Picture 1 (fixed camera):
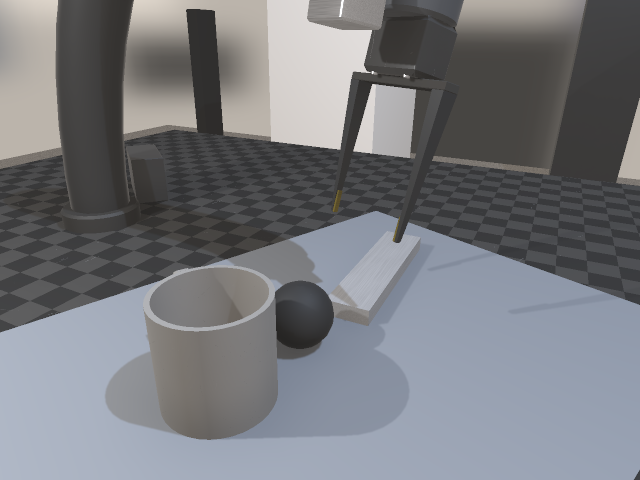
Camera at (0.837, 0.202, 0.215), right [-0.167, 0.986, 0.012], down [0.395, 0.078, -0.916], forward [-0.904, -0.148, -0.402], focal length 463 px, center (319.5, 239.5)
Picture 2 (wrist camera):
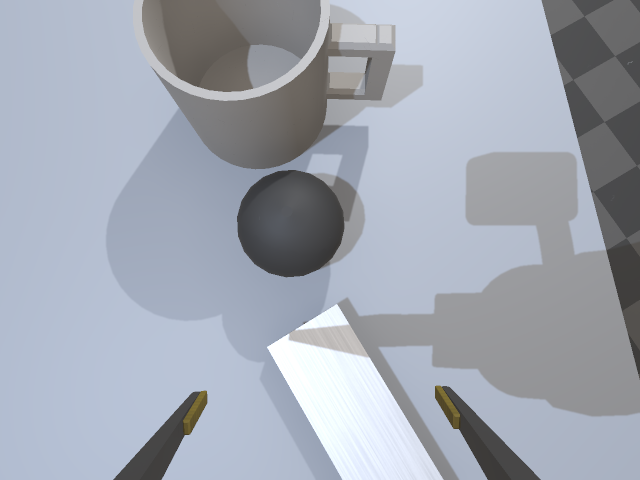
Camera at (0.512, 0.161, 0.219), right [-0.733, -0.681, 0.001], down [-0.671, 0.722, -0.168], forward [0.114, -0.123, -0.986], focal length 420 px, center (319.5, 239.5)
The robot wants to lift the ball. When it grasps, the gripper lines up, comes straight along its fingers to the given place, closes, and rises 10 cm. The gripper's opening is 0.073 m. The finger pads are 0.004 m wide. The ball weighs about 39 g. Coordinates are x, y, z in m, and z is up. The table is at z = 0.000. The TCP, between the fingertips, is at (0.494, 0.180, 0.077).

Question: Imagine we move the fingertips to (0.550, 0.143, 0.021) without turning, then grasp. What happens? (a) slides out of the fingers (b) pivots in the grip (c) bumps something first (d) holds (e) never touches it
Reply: d

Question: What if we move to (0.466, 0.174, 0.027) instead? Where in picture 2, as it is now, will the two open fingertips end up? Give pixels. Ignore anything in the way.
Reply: (292, 406) and (459, 403)

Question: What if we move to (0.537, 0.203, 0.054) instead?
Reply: (99, 349) and (291, 345)
